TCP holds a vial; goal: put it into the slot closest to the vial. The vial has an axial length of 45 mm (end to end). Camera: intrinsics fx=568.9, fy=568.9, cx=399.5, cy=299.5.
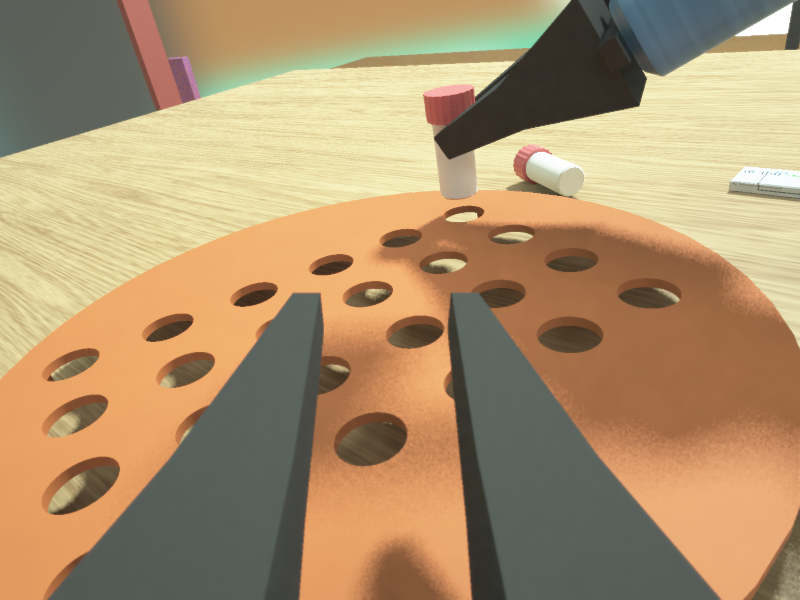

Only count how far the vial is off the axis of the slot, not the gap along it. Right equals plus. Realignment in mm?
1 mm
